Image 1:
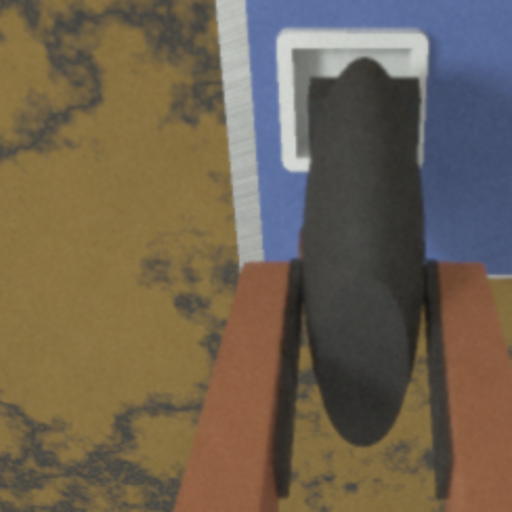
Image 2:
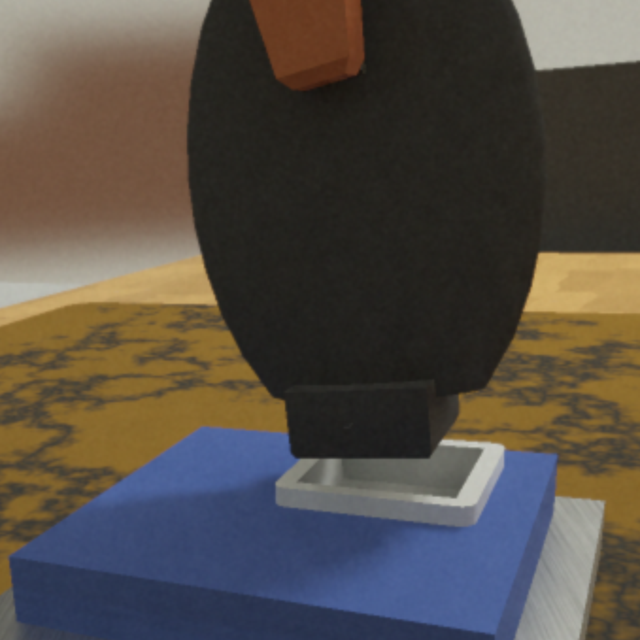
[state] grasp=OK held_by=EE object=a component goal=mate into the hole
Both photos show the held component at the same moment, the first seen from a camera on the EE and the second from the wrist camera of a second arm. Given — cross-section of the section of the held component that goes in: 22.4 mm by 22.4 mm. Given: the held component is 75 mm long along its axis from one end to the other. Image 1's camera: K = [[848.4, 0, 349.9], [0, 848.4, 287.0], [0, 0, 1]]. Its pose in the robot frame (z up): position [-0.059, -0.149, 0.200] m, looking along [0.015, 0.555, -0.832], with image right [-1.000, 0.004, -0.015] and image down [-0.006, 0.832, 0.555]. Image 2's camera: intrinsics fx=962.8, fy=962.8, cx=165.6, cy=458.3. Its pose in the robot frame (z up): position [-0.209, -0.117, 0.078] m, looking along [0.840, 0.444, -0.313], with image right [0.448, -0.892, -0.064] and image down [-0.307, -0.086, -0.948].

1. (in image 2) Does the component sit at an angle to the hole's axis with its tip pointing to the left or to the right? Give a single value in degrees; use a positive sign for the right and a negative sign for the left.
+5
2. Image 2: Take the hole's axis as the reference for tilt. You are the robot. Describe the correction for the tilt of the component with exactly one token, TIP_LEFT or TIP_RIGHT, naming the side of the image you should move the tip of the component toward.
TIP_LEFT
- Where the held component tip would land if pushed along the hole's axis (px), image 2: [377, 468]
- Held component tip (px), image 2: [378, 439]
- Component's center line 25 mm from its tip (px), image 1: [363, 185]
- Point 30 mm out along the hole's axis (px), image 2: [395, 285]
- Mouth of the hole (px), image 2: [393, 464]
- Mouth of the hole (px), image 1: [352, 105]
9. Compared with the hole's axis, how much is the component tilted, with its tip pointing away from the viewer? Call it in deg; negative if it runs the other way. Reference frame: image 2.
-1
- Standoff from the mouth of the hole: 5 mm
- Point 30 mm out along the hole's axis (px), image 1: [350, 165]
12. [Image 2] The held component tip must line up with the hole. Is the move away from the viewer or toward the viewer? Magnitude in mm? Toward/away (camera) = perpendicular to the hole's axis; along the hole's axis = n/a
2 mm away
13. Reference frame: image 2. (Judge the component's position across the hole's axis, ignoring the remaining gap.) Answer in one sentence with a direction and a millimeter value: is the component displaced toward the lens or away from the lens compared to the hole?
It is displaced 2 mm toward the lens.
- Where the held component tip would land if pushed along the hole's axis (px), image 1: [364, 114]
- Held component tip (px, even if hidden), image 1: [364, 123]
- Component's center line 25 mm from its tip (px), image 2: [364, 287]
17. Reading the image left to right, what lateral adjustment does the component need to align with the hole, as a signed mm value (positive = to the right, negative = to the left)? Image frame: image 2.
+3 mm
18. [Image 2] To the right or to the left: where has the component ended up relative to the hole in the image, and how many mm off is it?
To the left, 3 mm
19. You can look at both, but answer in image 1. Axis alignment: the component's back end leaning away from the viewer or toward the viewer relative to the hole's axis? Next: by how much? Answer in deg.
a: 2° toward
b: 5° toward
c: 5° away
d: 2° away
c
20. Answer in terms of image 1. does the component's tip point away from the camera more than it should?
no
